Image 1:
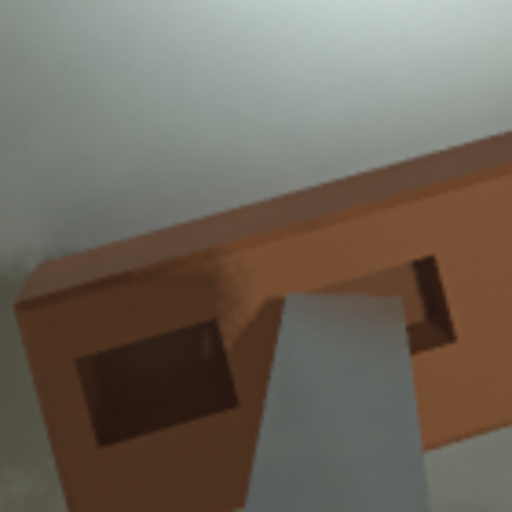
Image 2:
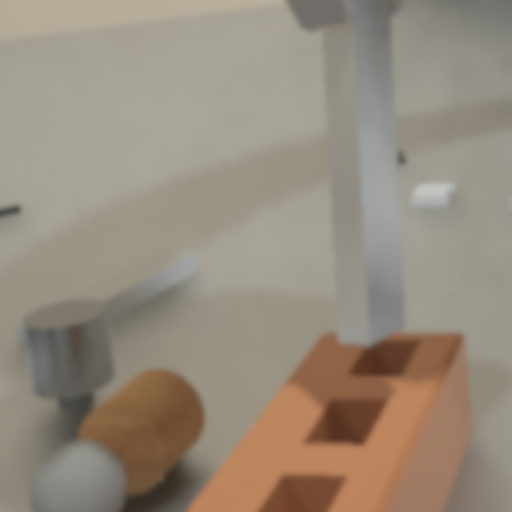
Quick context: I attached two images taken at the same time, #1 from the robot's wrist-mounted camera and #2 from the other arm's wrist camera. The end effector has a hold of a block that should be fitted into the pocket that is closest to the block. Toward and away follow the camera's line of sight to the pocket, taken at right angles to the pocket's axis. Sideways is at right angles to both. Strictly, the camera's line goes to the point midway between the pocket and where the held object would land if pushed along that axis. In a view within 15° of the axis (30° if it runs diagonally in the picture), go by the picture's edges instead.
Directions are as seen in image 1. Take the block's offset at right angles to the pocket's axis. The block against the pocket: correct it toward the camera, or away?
away
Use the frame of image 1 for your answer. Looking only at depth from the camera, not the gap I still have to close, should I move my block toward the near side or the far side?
Toward the far side.
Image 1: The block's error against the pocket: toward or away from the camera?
Toward
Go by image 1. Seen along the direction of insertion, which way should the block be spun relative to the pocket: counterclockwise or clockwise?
It should be spun counterclockwise.
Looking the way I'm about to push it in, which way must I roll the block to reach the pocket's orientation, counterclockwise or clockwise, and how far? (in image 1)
Counterclockwise, 16°.
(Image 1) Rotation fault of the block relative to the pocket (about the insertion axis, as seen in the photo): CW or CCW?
CW
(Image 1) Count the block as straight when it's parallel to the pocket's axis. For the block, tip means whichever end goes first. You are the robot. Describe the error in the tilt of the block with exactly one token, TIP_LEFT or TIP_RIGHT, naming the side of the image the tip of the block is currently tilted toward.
TIP_RIGHT
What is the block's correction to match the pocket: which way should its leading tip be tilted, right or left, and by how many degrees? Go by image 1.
Left, 6 degrees
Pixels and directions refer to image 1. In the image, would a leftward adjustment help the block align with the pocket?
No
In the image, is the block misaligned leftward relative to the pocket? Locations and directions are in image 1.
Yes
